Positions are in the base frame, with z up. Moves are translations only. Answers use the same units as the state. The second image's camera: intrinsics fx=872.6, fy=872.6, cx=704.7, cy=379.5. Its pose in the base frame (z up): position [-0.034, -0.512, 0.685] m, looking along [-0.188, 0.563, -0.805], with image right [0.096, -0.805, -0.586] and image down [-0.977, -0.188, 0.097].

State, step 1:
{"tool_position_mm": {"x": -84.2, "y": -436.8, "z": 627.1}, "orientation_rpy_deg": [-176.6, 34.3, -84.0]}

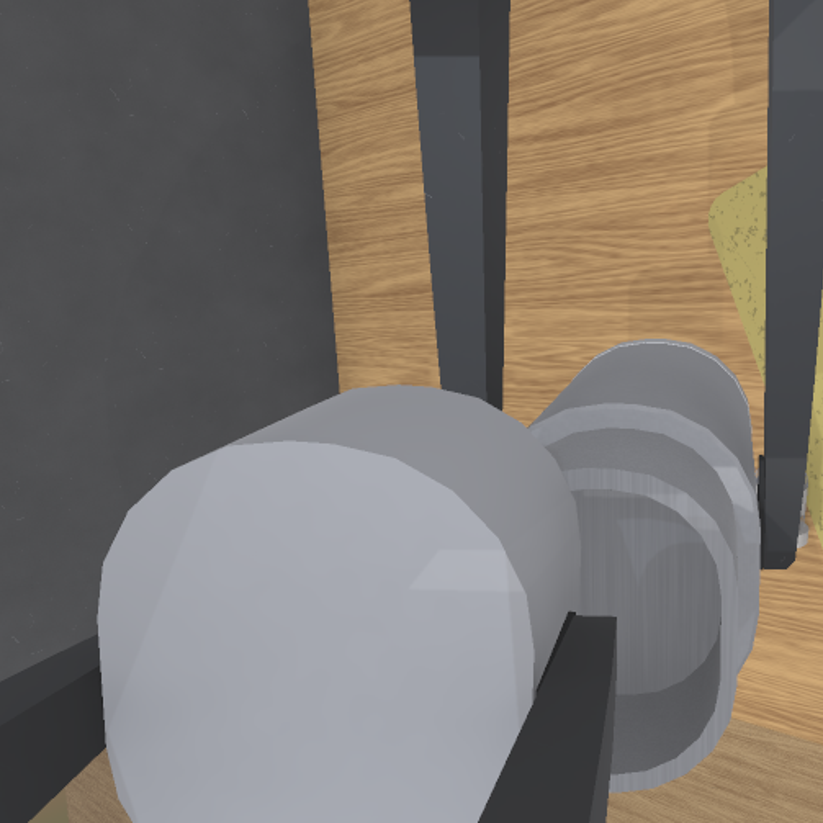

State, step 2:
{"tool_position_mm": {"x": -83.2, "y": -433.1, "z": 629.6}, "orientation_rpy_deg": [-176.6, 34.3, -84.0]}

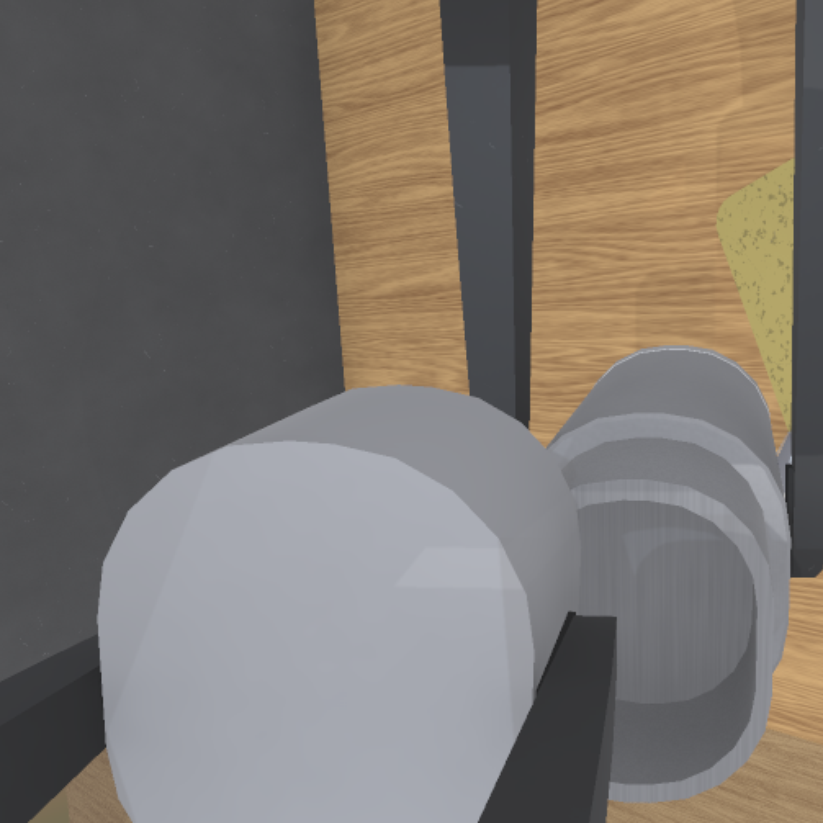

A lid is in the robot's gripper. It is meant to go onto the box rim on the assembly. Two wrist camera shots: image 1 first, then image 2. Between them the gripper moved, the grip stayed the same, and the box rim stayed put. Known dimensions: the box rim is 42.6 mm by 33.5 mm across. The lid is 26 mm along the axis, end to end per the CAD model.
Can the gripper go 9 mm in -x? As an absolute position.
{"x": -92.2, "y": -433.1, "z": 629.6}

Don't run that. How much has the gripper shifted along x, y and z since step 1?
{"x": 1.0, "y": 3.7, "z": 2.5}

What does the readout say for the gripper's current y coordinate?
-433.1 mm
